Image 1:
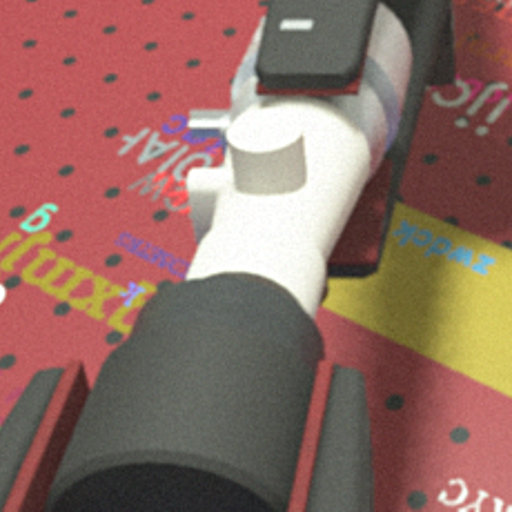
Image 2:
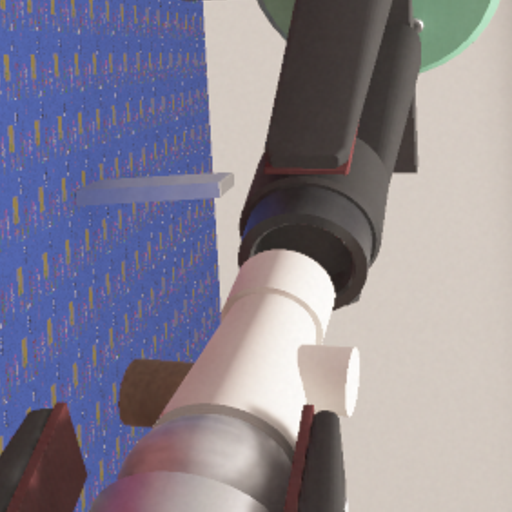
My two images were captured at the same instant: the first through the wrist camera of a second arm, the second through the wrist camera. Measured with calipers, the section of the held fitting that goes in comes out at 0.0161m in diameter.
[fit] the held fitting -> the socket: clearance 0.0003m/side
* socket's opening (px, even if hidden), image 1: [229, 346]
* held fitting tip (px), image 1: [243, 321]
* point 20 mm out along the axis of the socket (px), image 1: [265, 224]
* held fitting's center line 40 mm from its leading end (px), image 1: [307, 130]
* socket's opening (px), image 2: [302, 265]
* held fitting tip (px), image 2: [286, 287]
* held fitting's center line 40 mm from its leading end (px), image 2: [207, 501]
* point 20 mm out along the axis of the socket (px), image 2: [281, 355]
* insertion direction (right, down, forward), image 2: [0.05, -0.49, 0.87]
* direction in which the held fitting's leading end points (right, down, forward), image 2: [0.13, -0.48, 0.87]
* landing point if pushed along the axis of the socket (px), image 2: [292, 264]
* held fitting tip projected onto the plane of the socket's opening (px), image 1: [232, 357]

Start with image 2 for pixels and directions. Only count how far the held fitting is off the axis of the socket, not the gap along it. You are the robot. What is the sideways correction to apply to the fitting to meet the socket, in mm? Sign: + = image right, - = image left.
+1.7 mm

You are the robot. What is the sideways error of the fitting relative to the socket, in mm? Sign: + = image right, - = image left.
-1.7 mm

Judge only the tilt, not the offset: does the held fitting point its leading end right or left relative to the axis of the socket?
right

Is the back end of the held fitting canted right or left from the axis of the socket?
left

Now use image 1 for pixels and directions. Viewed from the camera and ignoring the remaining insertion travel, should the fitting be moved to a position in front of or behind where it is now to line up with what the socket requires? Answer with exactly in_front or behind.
in_front
